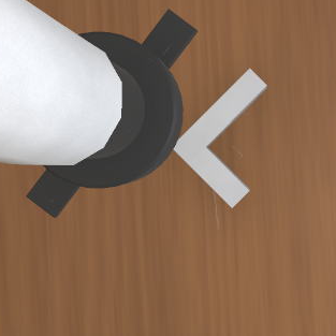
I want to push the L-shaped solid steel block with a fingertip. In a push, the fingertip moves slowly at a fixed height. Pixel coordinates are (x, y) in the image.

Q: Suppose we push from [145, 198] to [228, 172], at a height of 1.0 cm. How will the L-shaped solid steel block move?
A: It slides, and turns counterclockwise by about 20° (seen from above).
